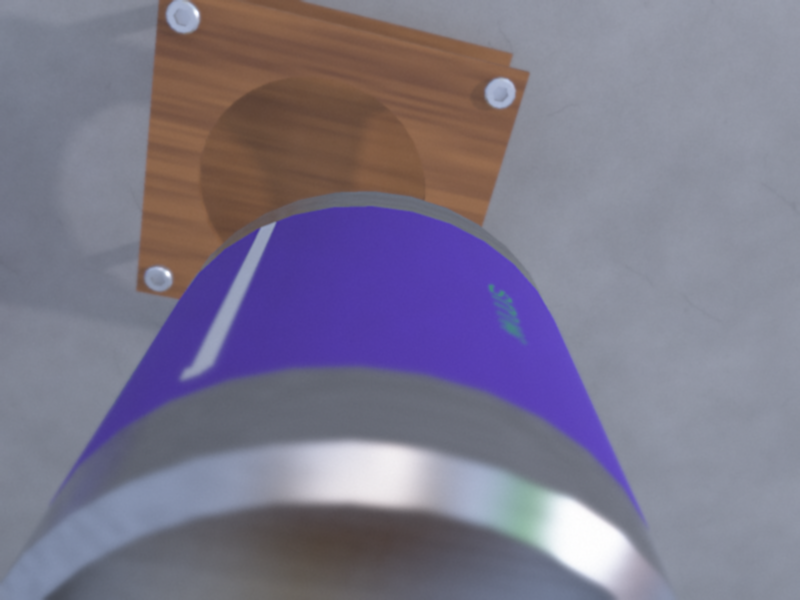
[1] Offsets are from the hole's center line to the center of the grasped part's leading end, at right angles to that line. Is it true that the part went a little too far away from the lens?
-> No

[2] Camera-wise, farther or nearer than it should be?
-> Nearer

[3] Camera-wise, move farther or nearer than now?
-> Farther

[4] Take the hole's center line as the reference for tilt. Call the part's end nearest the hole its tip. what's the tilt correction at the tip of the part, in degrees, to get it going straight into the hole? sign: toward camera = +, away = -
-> +3°

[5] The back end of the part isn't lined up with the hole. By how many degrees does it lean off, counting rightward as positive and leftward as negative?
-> -2°

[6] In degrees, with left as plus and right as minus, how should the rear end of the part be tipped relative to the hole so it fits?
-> -2°

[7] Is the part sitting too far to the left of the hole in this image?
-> No

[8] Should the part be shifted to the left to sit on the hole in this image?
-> Yes
